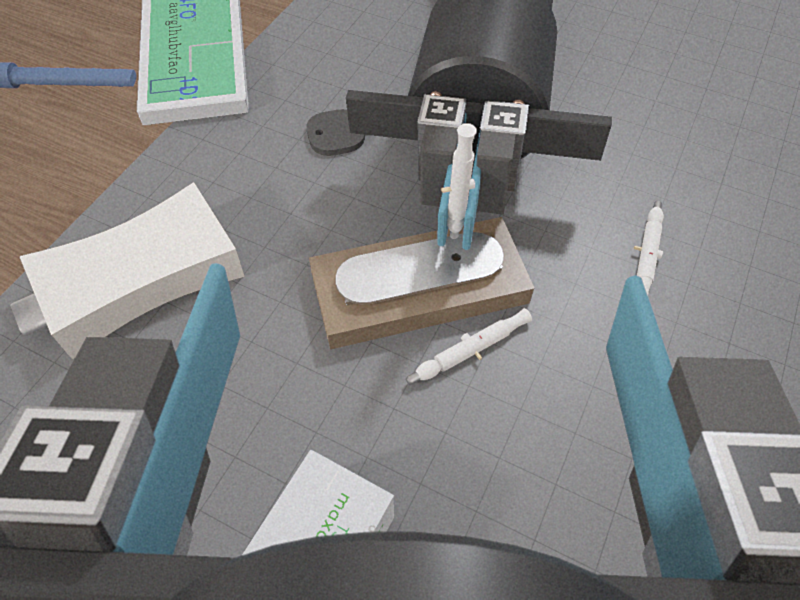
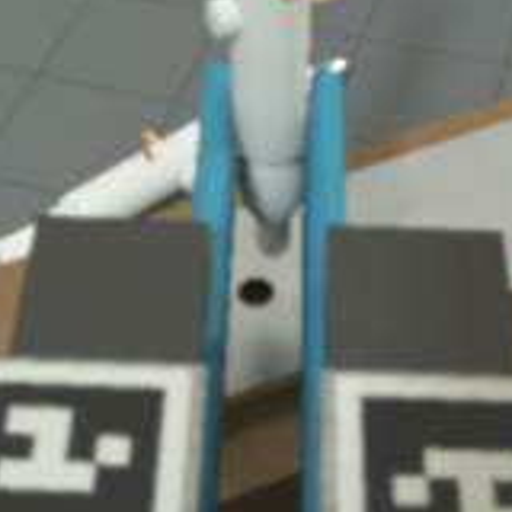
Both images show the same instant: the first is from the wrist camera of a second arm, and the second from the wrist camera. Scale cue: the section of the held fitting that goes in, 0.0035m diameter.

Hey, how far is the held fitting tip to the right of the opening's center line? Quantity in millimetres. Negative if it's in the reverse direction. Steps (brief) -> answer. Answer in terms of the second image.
Bottom at (273, 248), opening at (255, 291)
Gap along the axis ≈ 9.5 mm
Pushed straight in, it lands at (274, 311)
Its miss has a component of 18.2 px to the right
Scale that way ≈ 9.65 px/mm
Offset = 18.2 / 9.65 = 1.9 mm
=> 1.9
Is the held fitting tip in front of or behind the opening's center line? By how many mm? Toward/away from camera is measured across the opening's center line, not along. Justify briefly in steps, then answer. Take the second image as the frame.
The second image: bottom at (273, 248), opening at (255, 291)
The first image: bottom at (453, 236), opening at (456, 257)
Let g be the gap along the axis, d the offset away from the second image's camera, and s the offset to the right in the second image
s ≈ 1.9 mm
In the second image it looks 4.2 mm out along the axis: 0.65 g + 0.76 d - 0.01 s = 4.2
In the first image it looks 7.9 mm out along the axis: 0.6 g - 0.8 d + 0.01 s = 7.9
Solving: g = 9.6 mm, d = -2.7 mm
=> In front, 2.7 mm
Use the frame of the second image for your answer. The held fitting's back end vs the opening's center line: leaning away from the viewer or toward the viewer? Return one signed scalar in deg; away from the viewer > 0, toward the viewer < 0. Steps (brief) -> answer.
Bottom at (273, 248)
20 mm back along its center line: (270, 91)
If it were straight, that would be at (271, 95)
The difference has a component of 3.9 px away from the viewer
At about 7.41 px/mm, that's 3.9 / 7.41 = 0.5 mm
Its back end leans asin(0.5 / 20) = 1° that way, so its bottom points toward the viewer
=> 1
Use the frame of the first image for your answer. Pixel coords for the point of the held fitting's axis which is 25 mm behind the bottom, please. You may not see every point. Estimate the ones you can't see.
(459, 194)
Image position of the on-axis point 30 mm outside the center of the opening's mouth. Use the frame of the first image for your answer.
(462, 207)
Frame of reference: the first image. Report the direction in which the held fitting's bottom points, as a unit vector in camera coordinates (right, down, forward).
[0.00, 0.53, 0.85]
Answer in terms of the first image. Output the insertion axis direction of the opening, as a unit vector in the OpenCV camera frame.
[0.00, 0.55, 0.83]
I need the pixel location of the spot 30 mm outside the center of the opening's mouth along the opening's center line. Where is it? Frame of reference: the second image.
(250, 72)
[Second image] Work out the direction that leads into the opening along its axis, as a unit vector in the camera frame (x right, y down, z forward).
[0.03, 0.74, 0.67]
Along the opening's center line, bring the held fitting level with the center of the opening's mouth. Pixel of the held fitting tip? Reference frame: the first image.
(452, 251)
